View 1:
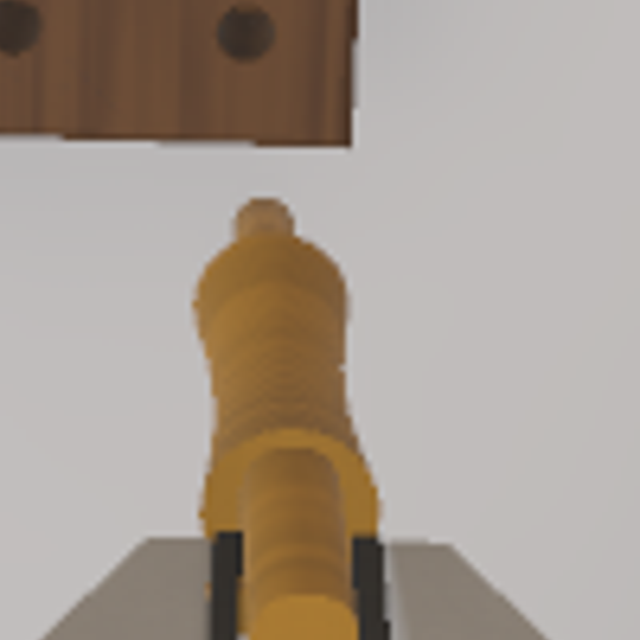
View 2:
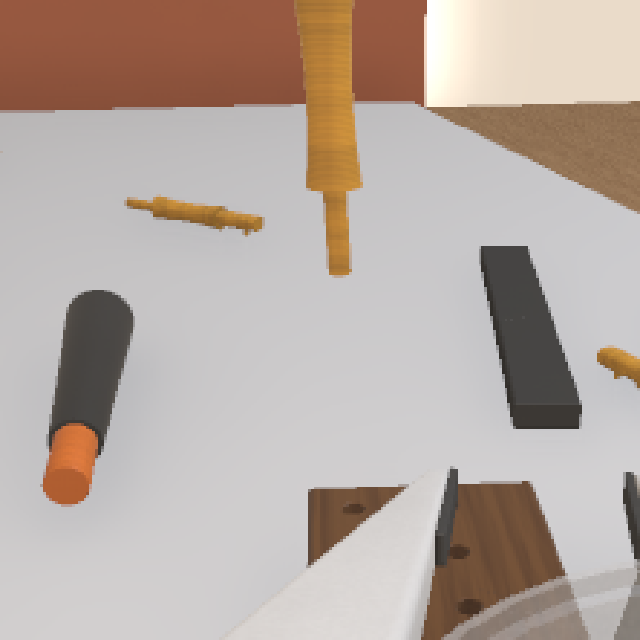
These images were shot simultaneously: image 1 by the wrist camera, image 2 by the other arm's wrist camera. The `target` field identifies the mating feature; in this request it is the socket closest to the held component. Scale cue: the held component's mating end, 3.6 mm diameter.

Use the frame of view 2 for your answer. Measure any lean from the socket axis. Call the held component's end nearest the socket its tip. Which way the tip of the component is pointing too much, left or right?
It points too much to the right.
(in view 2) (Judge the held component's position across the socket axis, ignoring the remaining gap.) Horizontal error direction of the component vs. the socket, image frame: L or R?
L
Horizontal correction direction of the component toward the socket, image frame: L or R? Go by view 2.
R
